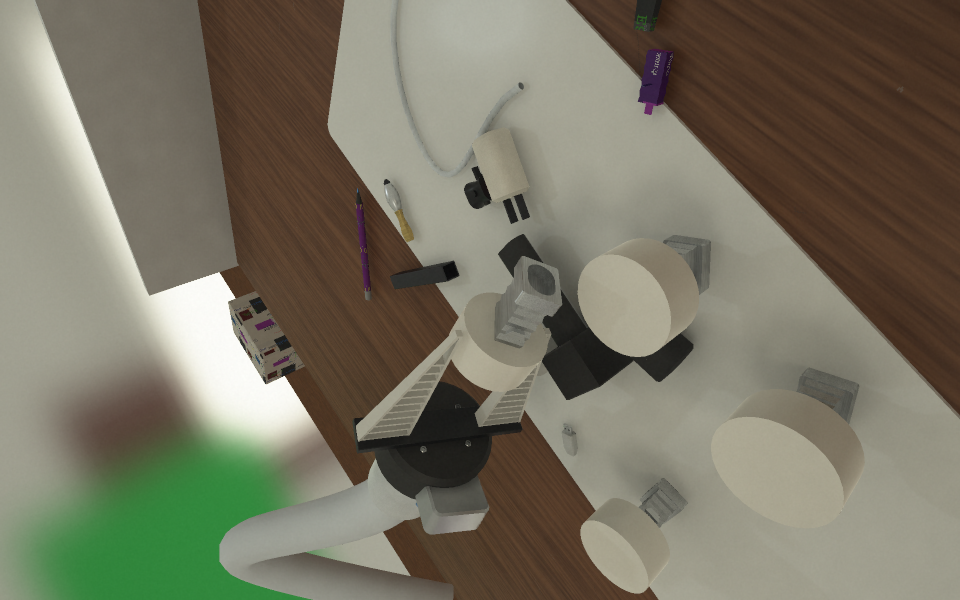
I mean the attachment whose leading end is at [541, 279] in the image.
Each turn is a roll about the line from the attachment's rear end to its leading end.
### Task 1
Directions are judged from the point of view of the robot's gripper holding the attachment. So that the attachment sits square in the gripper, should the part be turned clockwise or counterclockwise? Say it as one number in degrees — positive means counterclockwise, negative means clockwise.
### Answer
-21
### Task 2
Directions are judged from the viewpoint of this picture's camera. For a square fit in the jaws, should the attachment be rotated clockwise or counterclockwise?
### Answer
counterclockwise
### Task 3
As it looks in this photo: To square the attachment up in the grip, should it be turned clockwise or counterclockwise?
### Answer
counterclockwise
